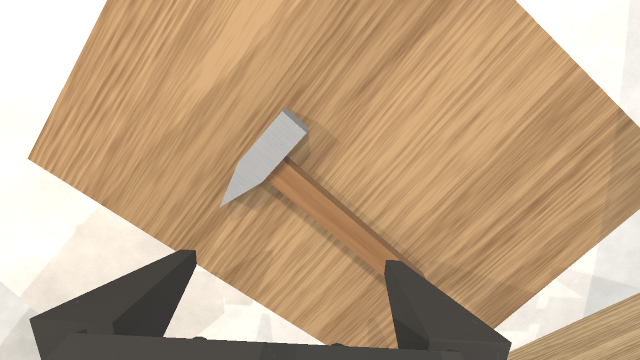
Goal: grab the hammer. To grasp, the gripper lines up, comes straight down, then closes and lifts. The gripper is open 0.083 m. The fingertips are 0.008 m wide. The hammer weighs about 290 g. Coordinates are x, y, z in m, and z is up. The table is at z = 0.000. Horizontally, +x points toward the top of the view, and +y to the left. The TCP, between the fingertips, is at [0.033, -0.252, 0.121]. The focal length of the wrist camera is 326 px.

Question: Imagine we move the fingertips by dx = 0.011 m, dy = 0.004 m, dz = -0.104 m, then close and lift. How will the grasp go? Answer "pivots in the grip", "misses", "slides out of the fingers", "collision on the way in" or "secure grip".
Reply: collision on the way in
